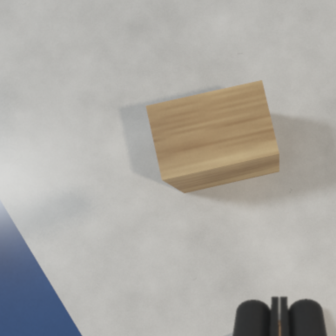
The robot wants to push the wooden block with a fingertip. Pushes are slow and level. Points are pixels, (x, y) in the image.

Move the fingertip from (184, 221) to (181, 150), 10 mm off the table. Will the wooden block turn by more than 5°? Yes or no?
Yes
